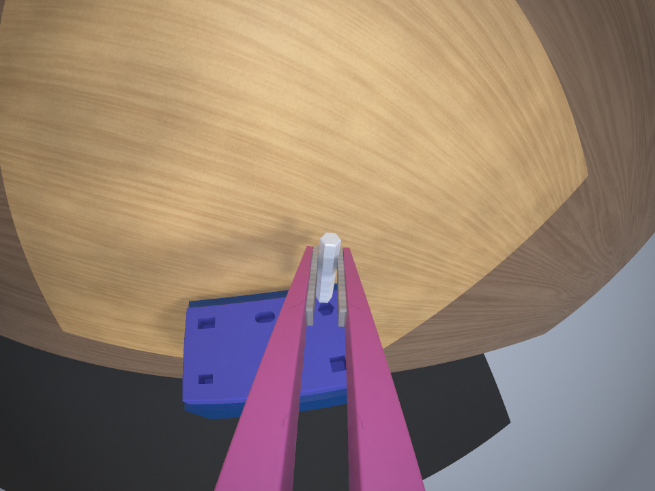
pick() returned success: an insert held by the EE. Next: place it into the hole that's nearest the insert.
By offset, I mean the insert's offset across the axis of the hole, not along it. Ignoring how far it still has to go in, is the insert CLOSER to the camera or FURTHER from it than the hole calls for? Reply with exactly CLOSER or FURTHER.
CLOSER

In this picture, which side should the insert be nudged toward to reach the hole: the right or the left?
It should be nudged toward the right.

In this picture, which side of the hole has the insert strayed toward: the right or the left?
It has strayed toward the left.

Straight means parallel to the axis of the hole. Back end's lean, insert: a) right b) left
a

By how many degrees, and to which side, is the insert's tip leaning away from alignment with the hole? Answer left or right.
2.1 degrees, left

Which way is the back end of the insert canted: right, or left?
It's canted right.

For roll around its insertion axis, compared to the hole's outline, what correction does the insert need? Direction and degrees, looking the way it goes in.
Counterclockwise 12.6°

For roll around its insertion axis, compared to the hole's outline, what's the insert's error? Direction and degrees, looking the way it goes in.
Clockwise 12.6°
